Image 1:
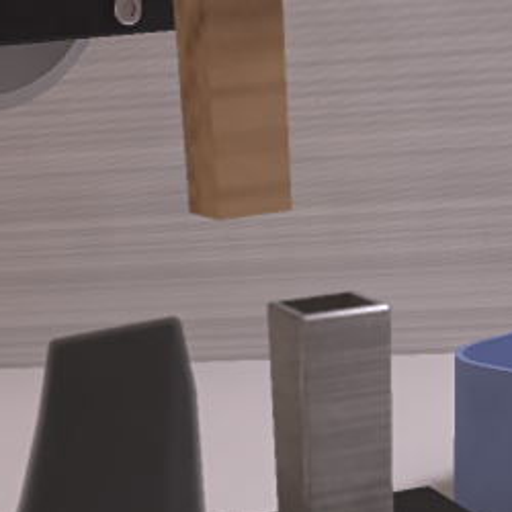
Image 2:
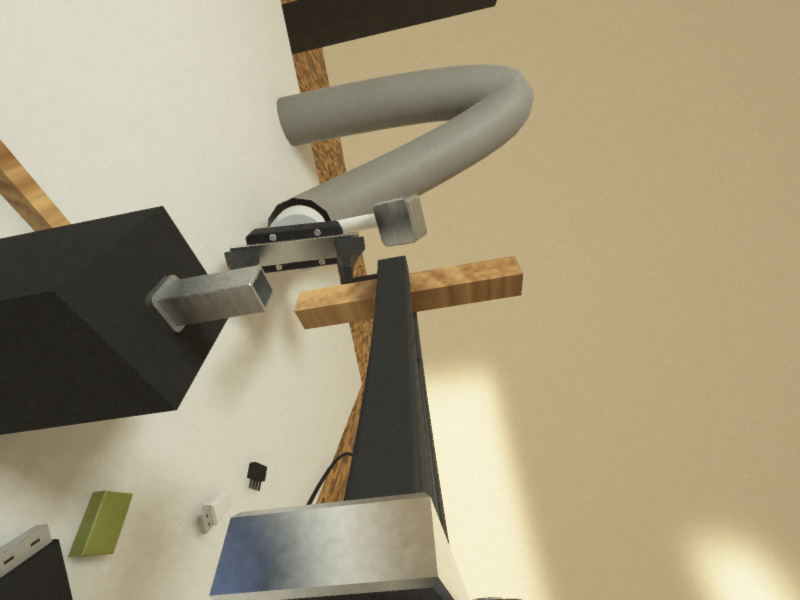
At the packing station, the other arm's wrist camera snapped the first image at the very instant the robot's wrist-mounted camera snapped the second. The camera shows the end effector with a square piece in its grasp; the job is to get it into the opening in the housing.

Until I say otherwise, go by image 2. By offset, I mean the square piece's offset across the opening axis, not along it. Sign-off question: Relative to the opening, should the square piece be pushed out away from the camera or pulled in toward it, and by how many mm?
In toward the camera, 2.2 mm

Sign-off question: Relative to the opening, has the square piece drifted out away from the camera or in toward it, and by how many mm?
Out away from the camera, 2.2 mm

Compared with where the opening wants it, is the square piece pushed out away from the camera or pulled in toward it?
Pushed out

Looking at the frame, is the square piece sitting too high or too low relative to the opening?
Too low

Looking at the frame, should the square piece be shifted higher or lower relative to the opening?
Higher

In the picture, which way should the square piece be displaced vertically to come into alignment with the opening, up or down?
Up
